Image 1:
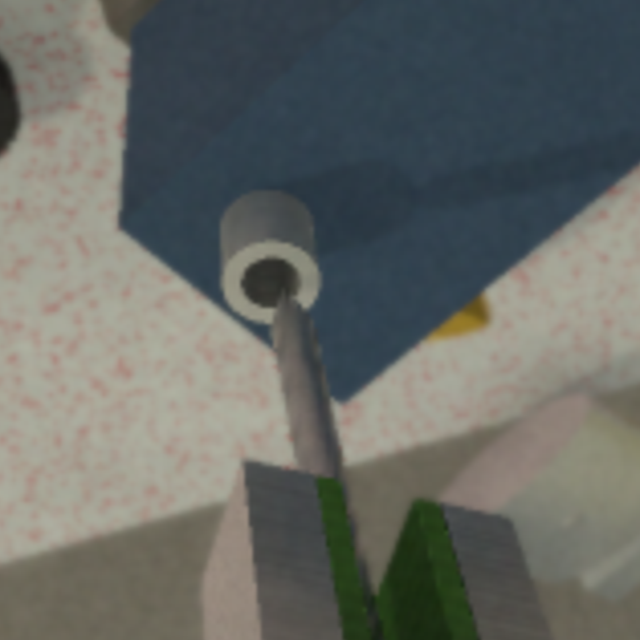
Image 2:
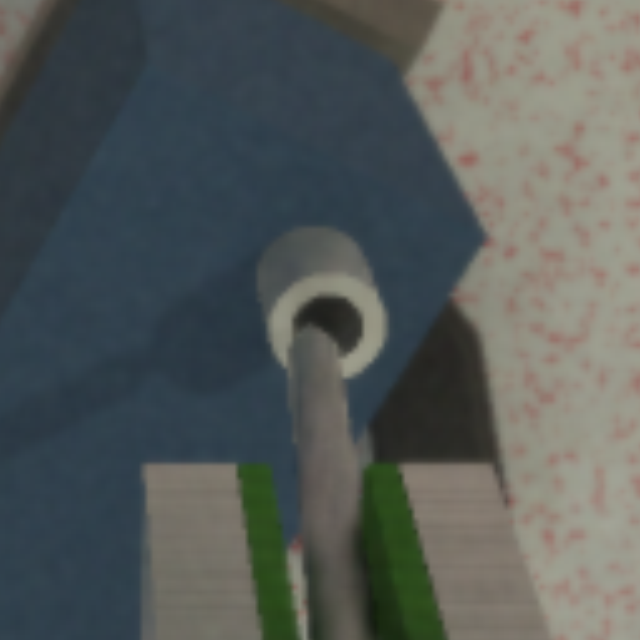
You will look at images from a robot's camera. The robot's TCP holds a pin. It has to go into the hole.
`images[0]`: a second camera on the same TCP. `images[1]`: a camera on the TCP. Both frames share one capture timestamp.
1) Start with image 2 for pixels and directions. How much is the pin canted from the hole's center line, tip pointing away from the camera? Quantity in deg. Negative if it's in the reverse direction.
3
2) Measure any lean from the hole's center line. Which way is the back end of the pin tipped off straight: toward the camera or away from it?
The back end is tipped toward the camera.
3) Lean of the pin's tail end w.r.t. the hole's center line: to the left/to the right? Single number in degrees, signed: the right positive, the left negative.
-4
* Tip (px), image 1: (284, 289)
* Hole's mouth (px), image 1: (271, 282)
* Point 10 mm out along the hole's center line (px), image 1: (276, 341)
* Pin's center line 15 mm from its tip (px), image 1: (304, 387)
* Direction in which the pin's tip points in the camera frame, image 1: [-0.05, -0.52, 0.85]
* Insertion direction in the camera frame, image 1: [0.02, -0.48, 0.88]
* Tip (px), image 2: (310, 325)
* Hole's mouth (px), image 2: (327, 327)
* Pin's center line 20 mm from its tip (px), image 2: (321, 433)
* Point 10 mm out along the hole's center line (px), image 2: (344, 382)
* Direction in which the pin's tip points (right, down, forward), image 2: [0.08, -0.26, 0.96]
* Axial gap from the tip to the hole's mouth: 0.02 cm
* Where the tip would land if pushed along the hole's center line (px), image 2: (310, 324)
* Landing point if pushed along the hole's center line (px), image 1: (284, 288)
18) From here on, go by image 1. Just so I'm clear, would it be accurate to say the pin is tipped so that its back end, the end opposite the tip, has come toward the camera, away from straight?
No
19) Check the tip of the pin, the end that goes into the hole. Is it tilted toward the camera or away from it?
Toward the camera
